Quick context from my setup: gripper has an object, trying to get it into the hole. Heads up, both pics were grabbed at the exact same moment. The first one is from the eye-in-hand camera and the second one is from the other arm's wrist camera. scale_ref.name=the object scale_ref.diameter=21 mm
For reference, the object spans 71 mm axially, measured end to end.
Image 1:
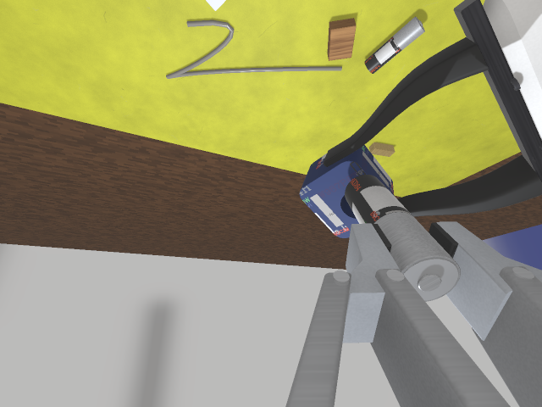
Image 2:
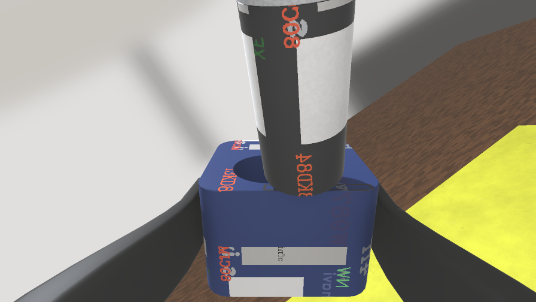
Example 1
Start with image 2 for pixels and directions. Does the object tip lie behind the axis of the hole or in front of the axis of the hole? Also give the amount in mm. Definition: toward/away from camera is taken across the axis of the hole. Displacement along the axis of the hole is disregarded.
8 mm in front
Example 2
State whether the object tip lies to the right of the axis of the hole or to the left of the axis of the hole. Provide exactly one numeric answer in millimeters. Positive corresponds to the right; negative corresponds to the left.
+9
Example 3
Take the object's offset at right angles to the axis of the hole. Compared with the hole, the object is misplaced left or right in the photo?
Right
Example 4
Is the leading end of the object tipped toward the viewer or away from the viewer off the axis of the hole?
Away
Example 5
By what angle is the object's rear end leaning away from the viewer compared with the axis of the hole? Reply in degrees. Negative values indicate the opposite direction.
-19
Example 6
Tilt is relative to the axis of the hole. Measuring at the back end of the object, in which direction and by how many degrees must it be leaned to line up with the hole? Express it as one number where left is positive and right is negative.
-5°
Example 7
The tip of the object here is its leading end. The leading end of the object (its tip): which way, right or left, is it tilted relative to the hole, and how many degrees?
Right, 5°
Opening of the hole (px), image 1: (358, 205)
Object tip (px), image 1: (363, 191)
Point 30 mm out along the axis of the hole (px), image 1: (356, 238)
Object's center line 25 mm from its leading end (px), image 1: (378, 213)
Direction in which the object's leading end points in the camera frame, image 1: [0.00, -0.47, 0.88]
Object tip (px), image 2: (303, 167)
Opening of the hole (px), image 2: (270, 167)
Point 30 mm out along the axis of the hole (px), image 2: (269, 62)
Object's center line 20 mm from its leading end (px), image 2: (300, 101)
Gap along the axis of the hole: 3 mm
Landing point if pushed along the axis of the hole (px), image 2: (302, 179)
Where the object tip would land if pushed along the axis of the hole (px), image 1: (363, 188)
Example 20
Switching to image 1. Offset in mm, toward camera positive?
12 mm
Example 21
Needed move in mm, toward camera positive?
-12 mm
